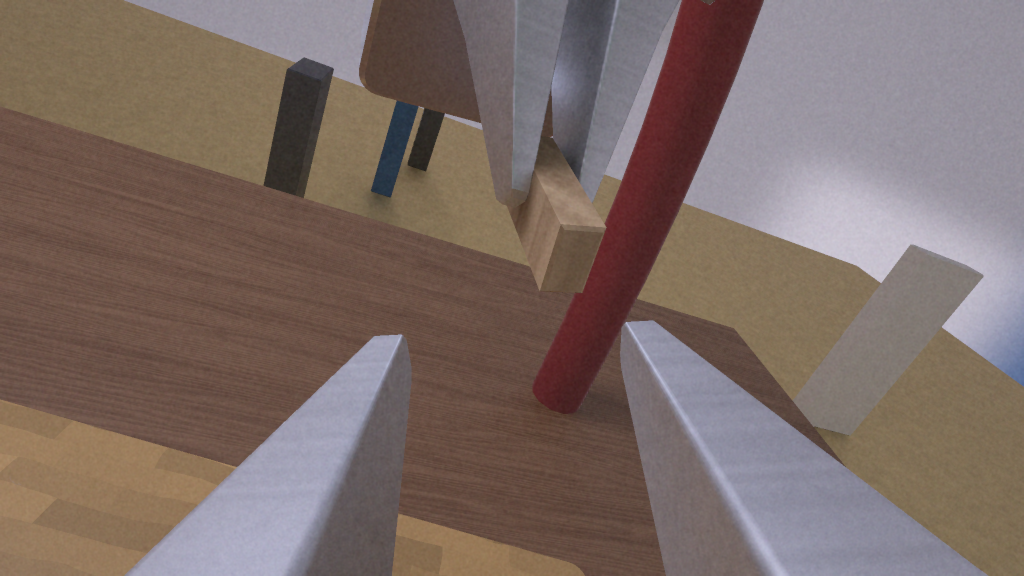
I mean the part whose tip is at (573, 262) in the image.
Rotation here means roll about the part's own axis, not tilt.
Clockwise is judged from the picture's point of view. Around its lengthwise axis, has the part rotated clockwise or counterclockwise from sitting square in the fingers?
Counterclockwise
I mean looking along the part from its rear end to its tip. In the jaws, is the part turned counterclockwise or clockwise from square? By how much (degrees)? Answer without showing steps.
Clockwise, 11°
